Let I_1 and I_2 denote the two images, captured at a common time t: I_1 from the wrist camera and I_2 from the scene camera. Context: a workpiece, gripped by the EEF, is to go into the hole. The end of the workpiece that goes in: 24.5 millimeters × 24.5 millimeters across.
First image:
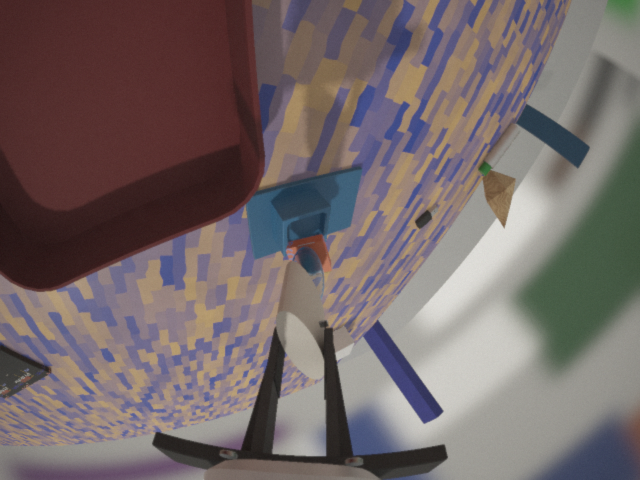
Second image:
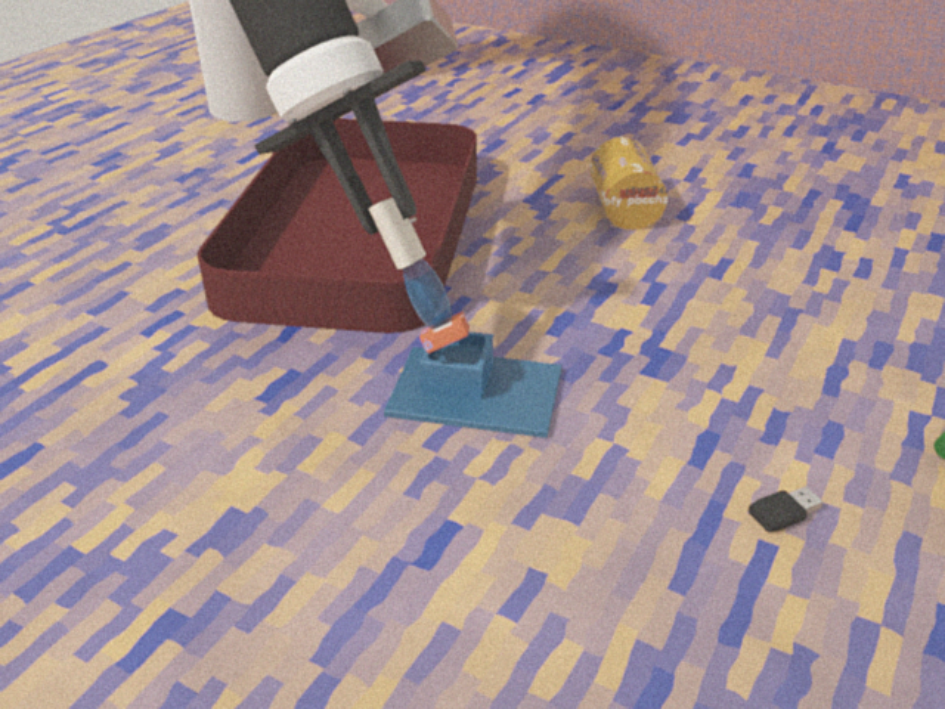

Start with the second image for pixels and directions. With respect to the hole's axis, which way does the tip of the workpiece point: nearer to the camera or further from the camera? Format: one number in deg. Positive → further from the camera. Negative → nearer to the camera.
-26.3
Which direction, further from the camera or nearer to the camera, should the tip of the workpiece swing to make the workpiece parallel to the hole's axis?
Further
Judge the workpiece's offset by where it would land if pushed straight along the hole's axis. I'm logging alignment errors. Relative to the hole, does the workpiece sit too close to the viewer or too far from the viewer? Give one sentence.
It sits too close to the viewer.
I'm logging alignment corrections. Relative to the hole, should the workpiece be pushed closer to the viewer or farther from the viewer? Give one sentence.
It should be pushed farther from the viewer.
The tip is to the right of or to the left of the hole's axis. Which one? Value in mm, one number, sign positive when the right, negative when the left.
-4.4
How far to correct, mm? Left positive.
-4.4 mm
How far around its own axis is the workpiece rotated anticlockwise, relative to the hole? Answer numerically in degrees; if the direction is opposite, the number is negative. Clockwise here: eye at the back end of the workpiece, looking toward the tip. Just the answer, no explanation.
15.1
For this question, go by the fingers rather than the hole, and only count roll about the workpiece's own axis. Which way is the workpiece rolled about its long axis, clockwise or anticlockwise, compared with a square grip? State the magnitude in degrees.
Anticlockwise, 15.1°
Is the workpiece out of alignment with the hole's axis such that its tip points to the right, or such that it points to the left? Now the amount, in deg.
Right, 24.0°
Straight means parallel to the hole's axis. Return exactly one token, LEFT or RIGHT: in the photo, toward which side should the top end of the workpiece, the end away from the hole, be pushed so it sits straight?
RIGHT
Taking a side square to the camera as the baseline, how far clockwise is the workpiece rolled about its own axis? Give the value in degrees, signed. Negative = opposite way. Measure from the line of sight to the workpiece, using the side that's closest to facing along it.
7.7
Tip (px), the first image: (309, 252)
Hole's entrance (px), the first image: (306, 232)
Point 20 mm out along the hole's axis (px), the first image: (321, 253)
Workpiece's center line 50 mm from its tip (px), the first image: (305, 303)
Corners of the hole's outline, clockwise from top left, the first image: (287, 223), (326, 211), (323, 240), (288, 252)
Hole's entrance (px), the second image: (457, 347)
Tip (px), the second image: (449, 340)
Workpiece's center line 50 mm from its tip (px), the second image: (409, 256)
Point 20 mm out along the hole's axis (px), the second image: (457, 317)
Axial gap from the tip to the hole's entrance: 10.1 mm
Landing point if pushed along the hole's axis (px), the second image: (449, 355)
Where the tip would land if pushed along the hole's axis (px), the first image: (303, 242)
